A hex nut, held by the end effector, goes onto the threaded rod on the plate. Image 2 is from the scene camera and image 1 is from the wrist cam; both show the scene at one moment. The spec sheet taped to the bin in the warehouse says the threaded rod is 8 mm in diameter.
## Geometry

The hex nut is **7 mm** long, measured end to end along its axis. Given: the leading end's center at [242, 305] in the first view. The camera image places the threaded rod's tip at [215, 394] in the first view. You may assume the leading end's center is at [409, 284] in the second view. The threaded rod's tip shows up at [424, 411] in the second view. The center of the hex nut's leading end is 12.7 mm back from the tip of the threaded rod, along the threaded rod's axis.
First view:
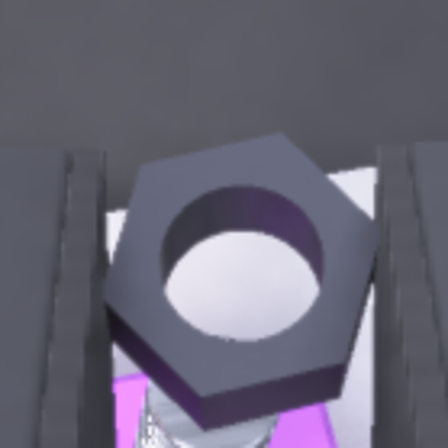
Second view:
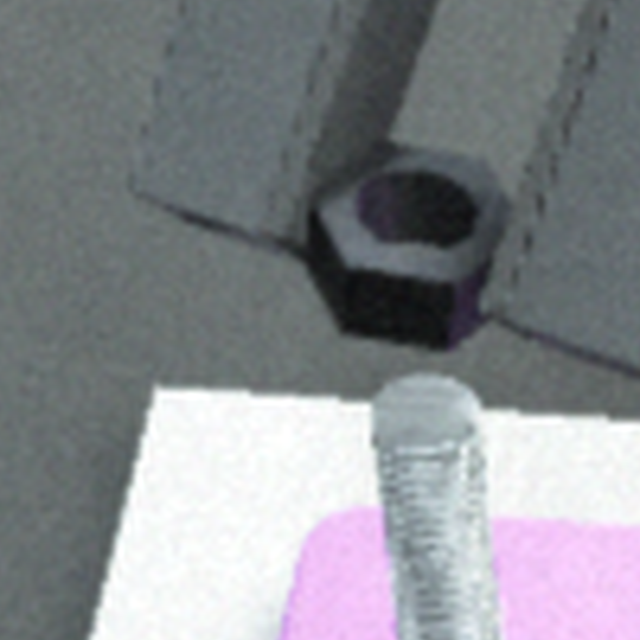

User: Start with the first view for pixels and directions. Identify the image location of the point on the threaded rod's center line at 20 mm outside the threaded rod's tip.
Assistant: [260, 245]
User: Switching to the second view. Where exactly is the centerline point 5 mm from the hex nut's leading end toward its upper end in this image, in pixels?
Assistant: [414, 230]
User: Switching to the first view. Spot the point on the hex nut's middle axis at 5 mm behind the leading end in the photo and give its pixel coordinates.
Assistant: [242, 273]
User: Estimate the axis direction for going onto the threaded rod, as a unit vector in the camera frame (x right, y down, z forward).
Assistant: [-0.14, 0.40, 0.90]
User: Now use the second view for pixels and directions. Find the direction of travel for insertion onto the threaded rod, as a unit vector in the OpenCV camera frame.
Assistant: [-0.01, 0.63, 0.78]
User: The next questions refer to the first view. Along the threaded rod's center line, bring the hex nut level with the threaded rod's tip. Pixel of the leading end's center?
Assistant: [215, 394]
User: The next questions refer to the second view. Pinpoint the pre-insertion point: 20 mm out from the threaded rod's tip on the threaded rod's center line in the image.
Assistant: [400, 207]
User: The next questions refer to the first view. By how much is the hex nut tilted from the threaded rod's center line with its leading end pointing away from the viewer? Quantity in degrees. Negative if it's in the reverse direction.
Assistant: 7
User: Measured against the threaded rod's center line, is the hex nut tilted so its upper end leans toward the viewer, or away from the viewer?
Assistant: Toward
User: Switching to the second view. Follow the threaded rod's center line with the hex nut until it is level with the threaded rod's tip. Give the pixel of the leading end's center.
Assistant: [424, 411]
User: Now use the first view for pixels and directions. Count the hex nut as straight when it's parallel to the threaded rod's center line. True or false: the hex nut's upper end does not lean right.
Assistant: true
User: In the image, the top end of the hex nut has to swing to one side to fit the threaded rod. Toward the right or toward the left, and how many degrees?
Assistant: Toward the right, 5°
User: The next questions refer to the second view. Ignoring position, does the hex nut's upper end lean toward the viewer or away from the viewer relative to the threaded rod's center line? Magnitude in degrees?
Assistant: Away, 2 deg
